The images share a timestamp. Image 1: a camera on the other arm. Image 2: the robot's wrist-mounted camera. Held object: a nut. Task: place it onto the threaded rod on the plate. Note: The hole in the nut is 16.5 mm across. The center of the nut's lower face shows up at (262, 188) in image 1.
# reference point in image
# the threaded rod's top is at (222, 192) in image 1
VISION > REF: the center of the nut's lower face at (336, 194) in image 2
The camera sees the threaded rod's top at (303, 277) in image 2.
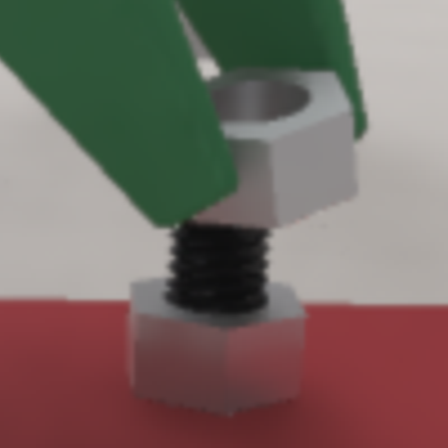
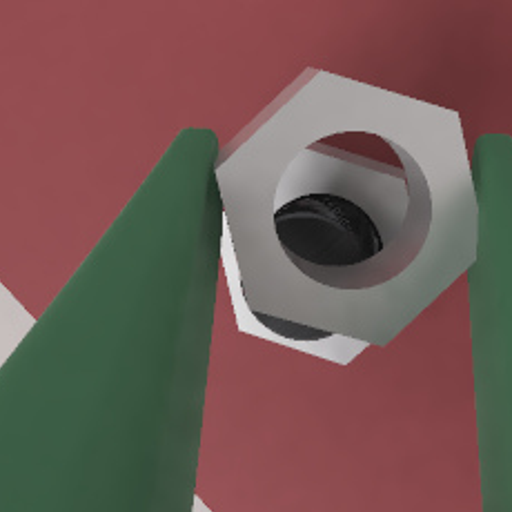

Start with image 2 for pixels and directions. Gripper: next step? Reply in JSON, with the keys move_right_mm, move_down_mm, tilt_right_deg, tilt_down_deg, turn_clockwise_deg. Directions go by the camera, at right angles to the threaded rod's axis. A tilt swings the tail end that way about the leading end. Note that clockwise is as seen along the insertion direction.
{"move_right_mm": -4.3, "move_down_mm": 10.2, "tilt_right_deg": -13, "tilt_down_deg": -1, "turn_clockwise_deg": 0}

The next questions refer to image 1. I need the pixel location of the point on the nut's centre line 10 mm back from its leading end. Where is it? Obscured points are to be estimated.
(256, 124)

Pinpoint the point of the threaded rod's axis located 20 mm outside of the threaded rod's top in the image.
(230, 62)

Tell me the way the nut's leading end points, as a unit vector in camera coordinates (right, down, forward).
[0.07, 0.90, 0.44]

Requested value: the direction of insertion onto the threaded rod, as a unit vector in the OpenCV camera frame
[-0.07, 0.96, 0.27]

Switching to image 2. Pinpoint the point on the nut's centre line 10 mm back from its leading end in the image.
(348, 206)

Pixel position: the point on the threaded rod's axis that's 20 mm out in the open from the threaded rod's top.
(277, 310)

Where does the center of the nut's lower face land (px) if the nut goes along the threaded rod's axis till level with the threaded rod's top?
(340, 191)

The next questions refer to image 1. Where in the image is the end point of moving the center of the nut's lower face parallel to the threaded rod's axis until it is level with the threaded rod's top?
(261, 210)
